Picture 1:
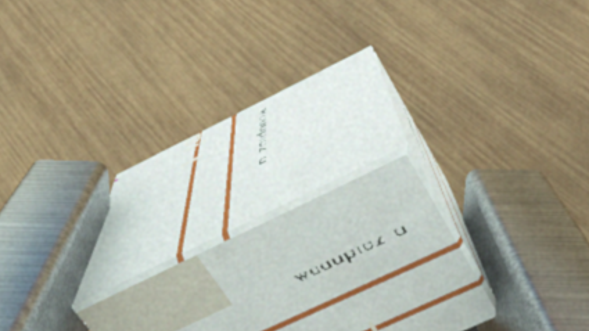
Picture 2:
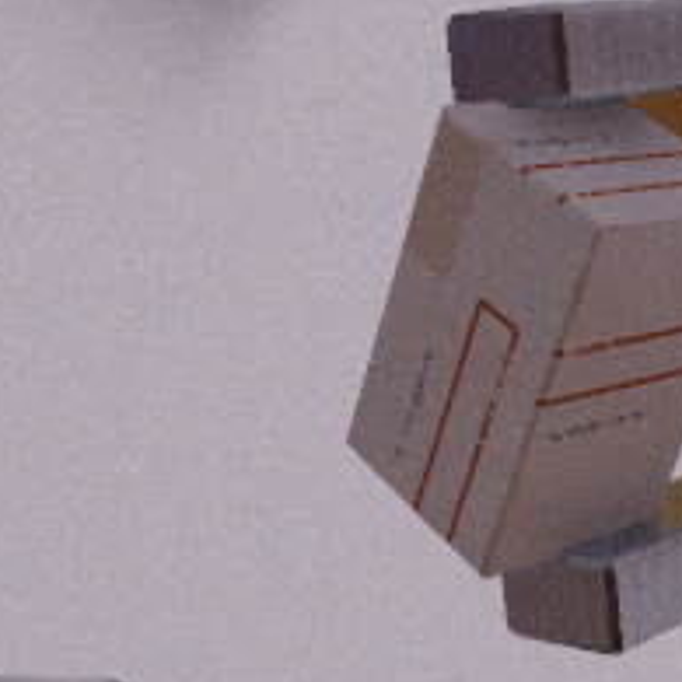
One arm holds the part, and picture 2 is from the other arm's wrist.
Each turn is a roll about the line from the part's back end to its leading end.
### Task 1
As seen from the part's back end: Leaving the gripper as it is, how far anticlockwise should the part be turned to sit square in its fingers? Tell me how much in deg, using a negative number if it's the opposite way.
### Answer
-29.6

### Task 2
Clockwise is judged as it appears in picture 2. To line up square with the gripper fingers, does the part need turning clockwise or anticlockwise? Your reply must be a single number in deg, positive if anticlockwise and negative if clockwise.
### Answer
29.6

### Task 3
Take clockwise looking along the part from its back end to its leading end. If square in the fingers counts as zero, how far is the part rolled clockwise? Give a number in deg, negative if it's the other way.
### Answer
-29.6
